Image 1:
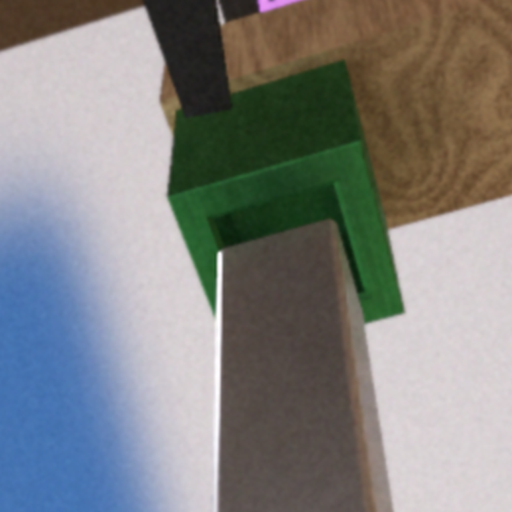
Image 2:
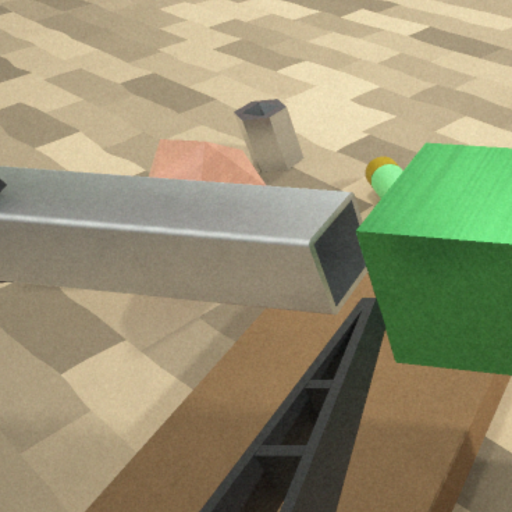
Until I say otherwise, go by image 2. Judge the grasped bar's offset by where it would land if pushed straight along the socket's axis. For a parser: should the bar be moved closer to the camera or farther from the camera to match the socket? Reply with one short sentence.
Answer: It should be moved farther from the camera.
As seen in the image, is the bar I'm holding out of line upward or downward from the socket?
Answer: downward
